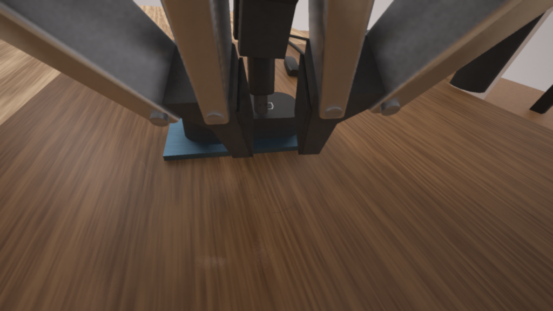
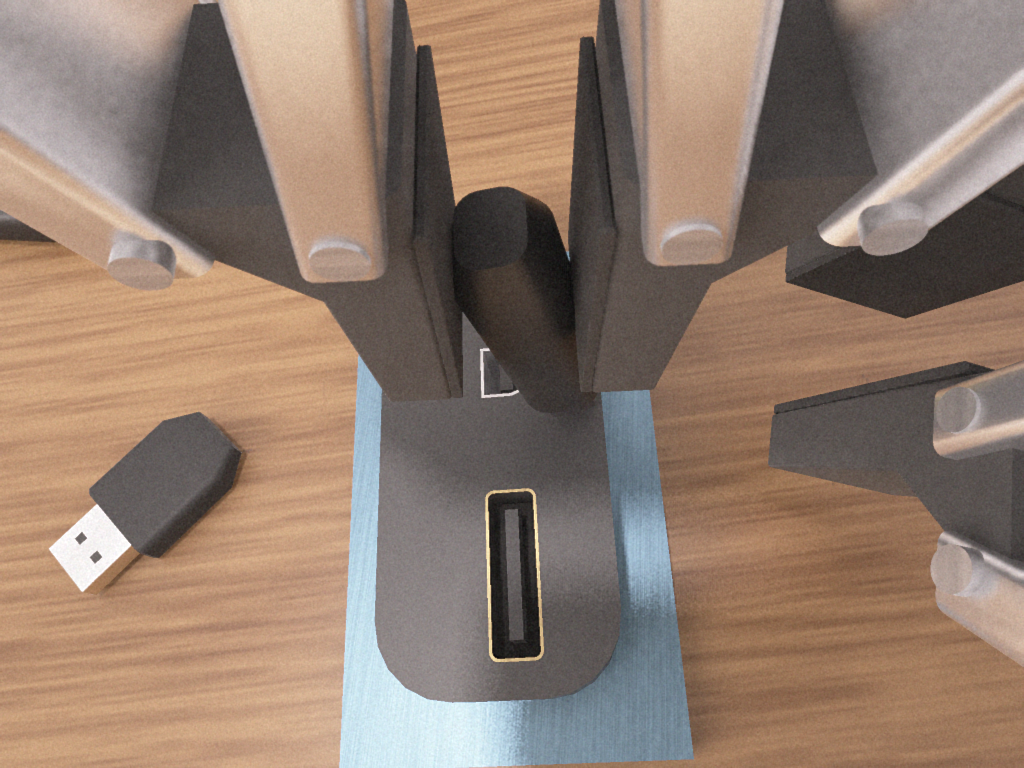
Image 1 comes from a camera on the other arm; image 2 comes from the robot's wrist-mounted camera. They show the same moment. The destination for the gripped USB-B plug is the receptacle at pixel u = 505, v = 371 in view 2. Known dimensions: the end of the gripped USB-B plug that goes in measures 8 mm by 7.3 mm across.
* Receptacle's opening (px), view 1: x=266, y=105
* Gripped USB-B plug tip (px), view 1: x=261, y=111
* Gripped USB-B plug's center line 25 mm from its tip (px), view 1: x=261, y=68
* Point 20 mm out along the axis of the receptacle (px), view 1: x=268, y=75
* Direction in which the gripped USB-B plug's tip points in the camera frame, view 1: [-0.02, 0.84, 0.54]
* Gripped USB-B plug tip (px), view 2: x=572, y=392
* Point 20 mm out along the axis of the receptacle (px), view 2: x=489, y=317
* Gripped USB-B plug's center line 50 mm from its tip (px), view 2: x=497, y=242
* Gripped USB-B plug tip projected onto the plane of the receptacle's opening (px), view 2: x=573, y=396
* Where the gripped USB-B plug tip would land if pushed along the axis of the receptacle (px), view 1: x=261, y=114
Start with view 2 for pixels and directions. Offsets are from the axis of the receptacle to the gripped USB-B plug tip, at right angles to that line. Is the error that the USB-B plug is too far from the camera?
No
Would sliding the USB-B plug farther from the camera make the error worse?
No
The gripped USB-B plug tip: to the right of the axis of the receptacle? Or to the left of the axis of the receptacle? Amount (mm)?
Right, 11 mm
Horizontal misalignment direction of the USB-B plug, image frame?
right
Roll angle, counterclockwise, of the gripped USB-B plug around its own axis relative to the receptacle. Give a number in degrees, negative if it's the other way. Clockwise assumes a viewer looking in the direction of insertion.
0.0
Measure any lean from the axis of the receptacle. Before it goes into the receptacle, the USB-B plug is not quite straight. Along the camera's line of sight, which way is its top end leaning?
Toward the camera
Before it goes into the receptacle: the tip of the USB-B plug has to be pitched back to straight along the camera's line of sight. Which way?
Toward the lens
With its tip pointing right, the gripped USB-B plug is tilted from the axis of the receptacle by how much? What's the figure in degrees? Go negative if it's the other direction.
+7.5
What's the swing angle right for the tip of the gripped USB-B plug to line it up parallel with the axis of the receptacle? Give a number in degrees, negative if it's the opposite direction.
-7.5
